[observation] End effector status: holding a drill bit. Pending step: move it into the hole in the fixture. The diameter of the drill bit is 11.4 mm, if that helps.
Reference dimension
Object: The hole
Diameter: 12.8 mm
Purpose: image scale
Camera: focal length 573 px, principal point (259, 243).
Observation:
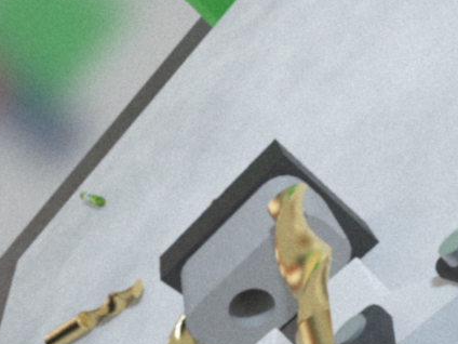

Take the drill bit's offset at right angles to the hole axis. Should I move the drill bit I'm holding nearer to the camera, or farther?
I should move it farther.

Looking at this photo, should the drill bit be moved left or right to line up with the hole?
It should be moved left.

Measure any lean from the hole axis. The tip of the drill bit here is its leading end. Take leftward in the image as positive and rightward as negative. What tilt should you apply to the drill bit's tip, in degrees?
4°

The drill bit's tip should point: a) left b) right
a

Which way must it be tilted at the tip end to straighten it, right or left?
left
